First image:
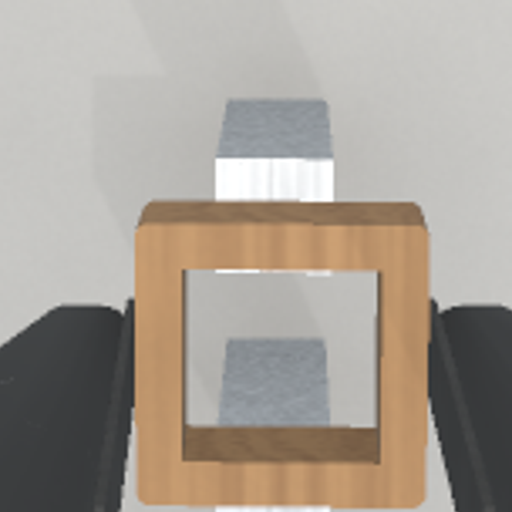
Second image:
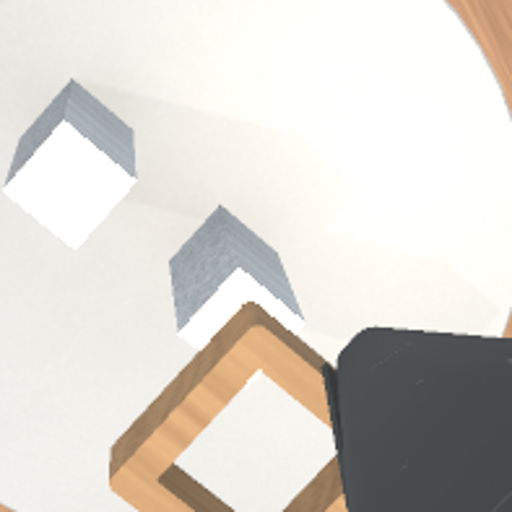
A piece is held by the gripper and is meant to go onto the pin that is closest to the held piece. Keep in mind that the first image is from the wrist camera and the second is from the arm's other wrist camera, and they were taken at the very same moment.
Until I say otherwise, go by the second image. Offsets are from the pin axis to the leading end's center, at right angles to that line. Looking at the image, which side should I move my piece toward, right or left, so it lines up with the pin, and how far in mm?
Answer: Right, 1.3 mm
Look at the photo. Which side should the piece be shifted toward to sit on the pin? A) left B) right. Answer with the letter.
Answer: B
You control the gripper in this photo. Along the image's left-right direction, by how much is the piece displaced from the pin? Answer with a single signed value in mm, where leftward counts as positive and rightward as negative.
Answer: +1.3 mm
